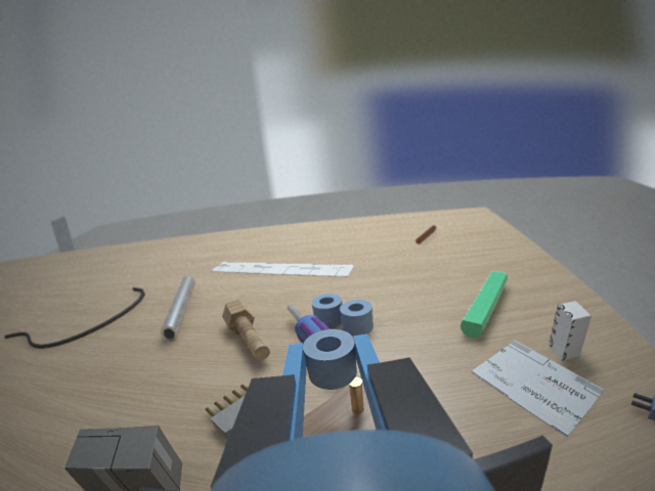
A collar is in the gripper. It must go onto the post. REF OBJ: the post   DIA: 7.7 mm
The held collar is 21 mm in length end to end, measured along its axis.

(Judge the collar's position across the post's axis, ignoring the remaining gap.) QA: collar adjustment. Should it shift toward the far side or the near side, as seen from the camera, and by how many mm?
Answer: Far side, 1.7 mm

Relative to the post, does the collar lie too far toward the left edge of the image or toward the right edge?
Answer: It lies too far toward the left edge.

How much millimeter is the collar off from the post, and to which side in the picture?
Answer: 12.0 mm to the left

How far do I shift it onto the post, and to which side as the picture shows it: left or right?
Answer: 12.0 mm to the right
